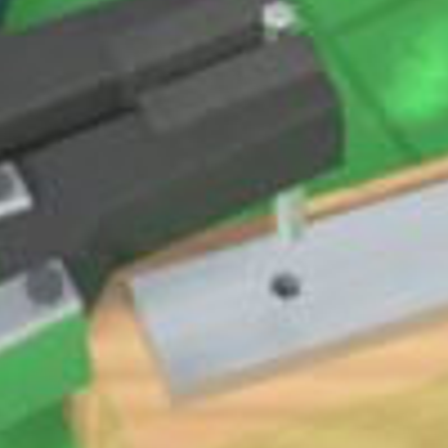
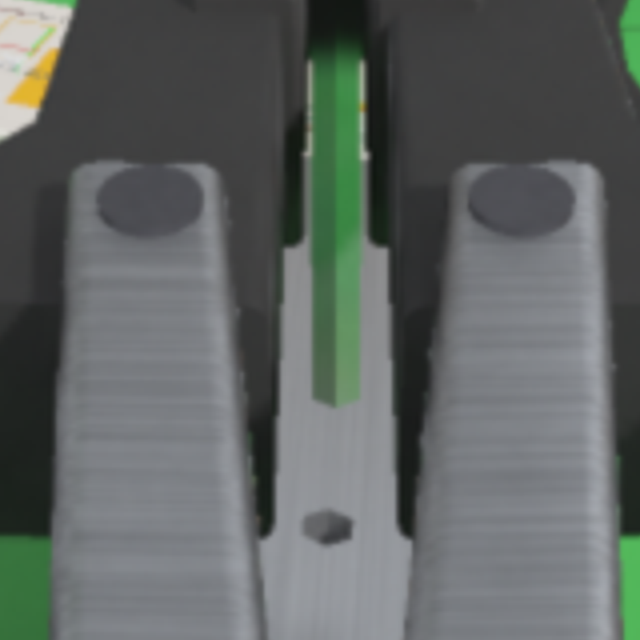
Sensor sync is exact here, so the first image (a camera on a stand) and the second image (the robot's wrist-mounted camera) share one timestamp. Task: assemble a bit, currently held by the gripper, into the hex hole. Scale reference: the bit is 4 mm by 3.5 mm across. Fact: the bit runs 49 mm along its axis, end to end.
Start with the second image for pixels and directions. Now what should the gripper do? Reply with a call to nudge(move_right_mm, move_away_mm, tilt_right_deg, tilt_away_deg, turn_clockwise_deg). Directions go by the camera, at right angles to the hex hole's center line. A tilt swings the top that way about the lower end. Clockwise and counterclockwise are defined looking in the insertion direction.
nudge(0.1, 0.0, 3, 5, 3)
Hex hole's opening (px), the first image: (285, 286)
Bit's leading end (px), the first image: (292, 231)
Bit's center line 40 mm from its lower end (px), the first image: (281, 55)
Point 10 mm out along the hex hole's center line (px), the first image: (290, 247)
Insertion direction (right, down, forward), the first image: [-0.06, 0.53, 0.84]
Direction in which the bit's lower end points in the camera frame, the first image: [0.03, 0.55, 0.84]
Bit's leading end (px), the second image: (335, 392)
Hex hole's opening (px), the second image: (327, 527)
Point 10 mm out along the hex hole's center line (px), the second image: (334, 430)
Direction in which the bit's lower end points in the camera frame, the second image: [0.00, 0.87, 0.50]
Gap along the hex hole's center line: 13.7 mm
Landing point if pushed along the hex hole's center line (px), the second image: (326, 527)
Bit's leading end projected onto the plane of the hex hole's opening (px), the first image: (285, 285)
